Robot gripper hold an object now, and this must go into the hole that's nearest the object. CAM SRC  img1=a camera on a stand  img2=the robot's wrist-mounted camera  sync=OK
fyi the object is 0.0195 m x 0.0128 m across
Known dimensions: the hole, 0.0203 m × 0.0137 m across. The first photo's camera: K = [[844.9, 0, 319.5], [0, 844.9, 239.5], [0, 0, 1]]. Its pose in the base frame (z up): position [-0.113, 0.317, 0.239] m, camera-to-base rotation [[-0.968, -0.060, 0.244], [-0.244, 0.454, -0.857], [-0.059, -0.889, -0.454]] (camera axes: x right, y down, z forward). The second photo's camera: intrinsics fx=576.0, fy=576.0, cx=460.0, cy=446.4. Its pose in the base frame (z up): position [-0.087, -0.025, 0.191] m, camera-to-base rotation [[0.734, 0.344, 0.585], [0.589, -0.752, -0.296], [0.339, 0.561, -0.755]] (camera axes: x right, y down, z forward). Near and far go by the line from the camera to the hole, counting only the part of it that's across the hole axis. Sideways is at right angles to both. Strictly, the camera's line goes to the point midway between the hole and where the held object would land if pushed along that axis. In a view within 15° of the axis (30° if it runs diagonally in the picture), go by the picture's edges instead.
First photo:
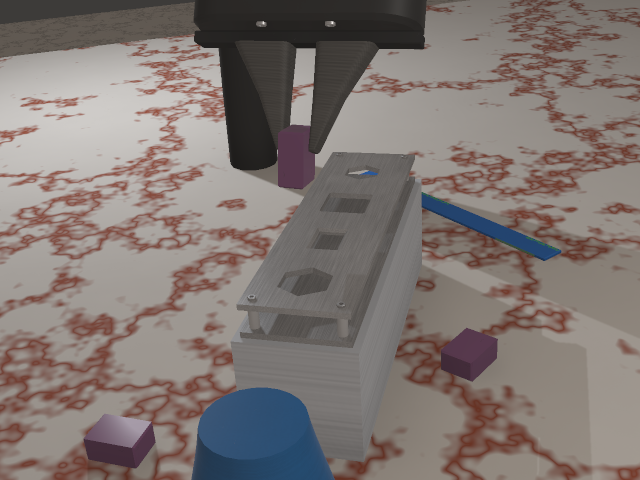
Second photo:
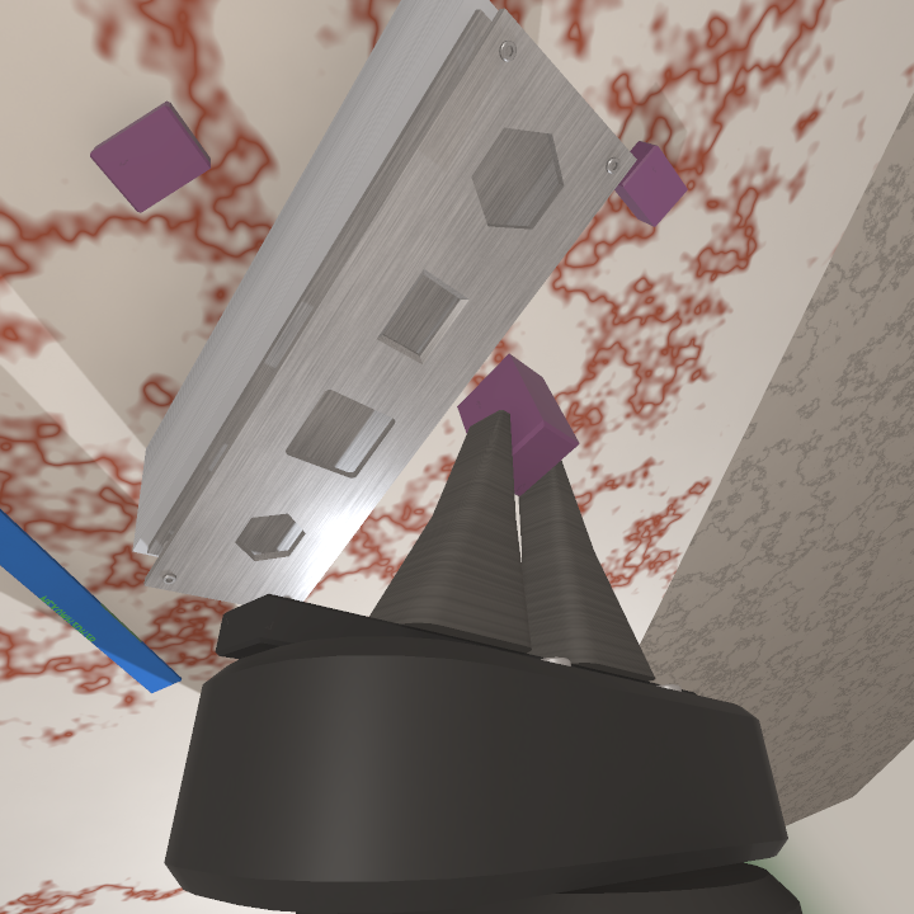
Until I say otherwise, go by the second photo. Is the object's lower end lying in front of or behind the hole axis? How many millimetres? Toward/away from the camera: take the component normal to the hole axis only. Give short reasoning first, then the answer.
The second photo: leading end at (499, 390), hole at (423, 319)
The first photo: leading end at (296, 183), hole at (327, 238)
Let g be the gap along the axis, d the offset away from the second photo's camera, and s the offset to the right in the second photo
s ≈ 4.5 mm
In the second photo it looks 25.8 mm out along the axis: 0.48 g + 0.88 d - 0.02 s = 25.8
In the first photo it looks 28.0 mm out along the axis: 0.89 g + 0.25 d - 0.38 s = 28.0
Solving: g = 29.7 mm, d = 13.2 mm
=> 13.2 mm behind

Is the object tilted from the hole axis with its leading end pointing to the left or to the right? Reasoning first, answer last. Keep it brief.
Leading end at (499, 390)
20 mm back along its center line: (521, 440)
If it were straight, that would be at (532, 432)
The difference has a component of 13.7 px to the left
At about 4.32 px/mm, that's 13.7 / 4.32 = 3.2 mm
Its tail end leans asin(3.2 / 20) = 9° that way, so its leading end points to the right
=> Right

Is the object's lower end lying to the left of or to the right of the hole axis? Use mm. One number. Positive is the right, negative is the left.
+4.5

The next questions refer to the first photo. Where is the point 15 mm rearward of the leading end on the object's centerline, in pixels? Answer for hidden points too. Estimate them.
(296, 154)

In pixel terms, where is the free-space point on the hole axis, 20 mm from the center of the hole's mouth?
(325, 202)

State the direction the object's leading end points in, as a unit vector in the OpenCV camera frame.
[-0.02, 0.95, 0.33]

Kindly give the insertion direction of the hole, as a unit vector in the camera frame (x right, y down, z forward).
[0.06, 0.89, 0.45]

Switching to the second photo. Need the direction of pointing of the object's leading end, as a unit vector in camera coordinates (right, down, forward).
[-0.22, -0.66, 0.72]

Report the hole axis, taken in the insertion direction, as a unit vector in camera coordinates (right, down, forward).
[-0.34, -0.56, 0.76]

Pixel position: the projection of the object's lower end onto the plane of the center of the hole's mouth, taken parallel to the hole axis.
(460, 341)

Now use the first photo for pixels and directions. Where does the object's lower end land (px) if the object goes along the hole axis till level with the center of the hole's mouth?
(300, 236)
